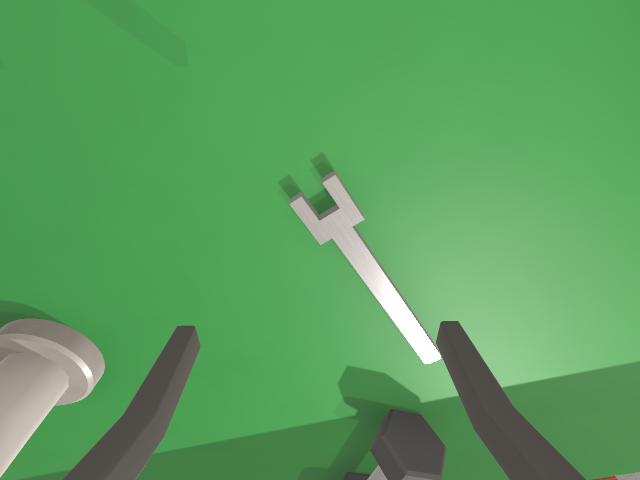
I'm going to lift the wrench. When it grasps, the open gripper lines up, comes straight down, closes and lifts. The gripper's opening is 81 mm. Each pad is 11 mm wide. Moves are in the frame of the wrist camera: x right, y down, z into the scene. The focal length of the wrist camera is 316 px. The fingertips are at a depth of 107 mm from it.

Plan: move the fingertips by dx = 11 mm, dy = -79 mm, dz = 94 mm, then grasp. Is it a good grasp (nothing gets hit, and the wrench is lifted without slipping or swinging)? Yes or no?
No
